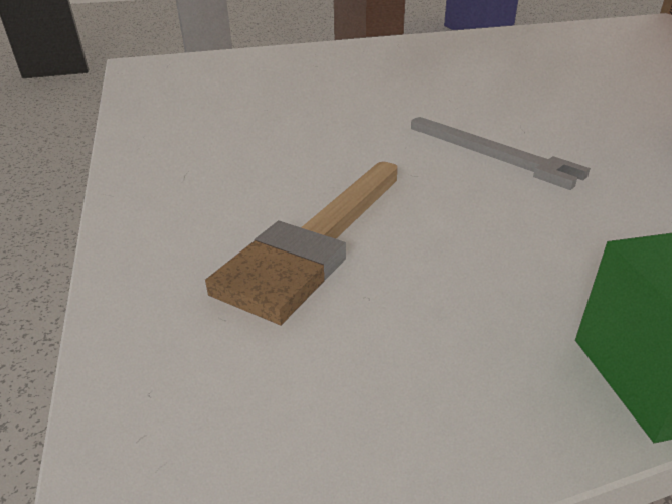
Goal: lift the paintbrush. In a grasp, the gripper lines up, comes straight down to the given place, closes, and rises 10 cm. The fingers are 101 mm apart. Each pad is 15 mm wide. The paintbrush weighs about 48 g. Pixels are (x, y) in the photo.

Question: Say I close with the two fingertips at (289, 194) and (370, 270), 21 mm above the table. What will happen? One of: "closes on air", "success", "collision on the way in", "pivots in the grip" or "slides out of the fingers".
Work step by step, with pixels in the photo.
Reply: Way in: clear.
Between the pads: nothing. They close 8 mm short of it.
Answer: closes on air
